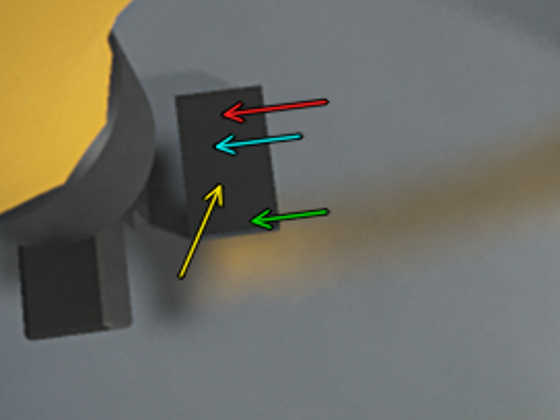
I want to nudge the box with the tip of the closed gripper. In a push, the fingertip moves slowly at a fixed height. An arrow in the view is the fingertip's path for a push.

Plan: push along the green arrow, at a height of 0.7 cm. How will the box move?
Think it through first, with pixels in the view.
The push goes from (326, 211) to (253, 221).
In the view, it goes mostly left.
The center of mass is at (227, 164).
The push's line passes below the center of mass.
Pushing left, below the center of mass, turns it clockwise.
Answer: It slides, and turns clockwise by about 25° (seen from above).
